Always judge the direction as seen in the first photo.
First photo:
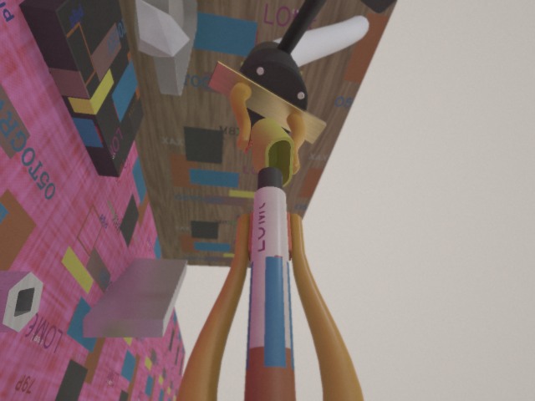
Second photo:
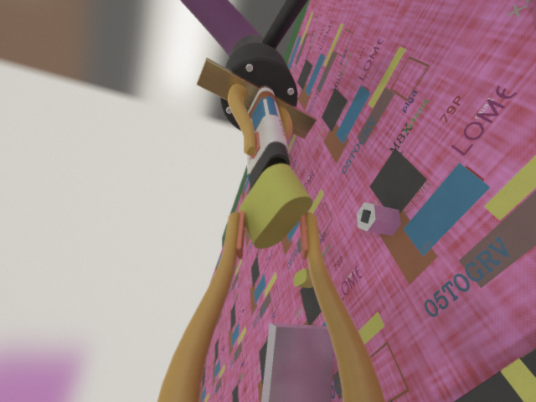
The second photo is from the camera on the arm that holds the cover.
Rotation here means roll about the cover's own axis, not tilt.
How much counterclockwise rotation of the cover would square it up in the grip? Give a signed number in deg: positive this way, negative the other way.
-33
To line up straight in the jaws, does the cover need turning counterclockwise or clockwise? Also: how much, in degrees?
Clockwise, 33°
